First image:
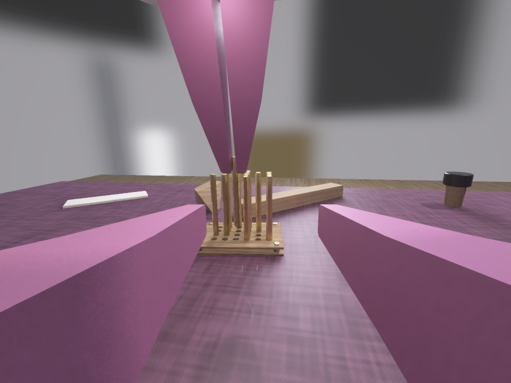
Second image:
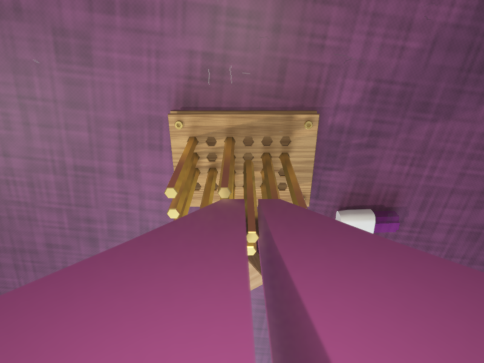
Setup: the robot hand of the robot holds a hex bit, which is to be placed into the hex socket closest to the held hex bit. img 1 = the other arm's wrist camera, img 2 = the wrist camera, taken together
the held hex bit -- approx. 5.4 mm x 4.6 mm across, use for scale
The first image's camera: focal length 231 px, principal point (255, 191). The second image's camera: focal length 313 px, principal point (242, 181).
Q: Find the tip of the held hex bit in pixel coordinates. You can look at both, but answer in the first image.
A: (236, 225)

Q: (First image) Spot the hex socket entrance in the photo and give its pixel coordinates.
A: (237, 234)

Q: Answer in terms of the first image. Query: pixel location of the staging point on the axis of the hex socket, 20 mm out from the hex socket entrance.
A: (236, 214)

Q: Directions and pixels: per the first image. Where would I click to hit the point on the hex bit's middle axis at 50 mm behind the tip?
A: (235, 173)

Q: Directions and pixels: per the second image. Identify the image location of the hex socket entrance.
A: (248, 157)

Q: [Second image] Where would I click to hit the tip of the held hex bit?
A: (248, 163)

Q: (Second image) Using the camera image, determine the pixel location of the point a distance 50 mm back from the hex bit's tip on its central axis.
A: (250, 214)

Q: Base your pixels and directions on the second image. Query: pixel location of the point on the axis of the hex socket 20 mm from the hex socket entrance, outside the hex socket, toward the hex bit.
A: (249, 172)

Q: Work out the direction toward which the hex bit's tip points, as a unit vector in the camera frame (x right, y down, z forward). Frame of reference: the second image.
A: [0.00, -0.45, 0.89]

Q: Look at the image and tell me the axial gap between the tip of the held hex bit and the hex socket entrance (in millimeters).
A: 9.0 mm

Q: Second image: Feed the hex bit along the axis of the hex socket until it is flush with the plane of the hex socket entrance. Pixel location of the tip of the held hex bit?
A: (248, 157)

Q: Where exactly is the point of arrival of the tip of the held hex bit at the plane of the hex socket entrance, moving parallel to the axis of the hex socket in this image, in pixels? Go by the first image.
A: (237, 234)

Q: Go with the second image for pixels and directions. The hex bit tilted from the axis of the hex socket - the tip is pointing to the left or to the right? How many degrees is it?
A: 0°
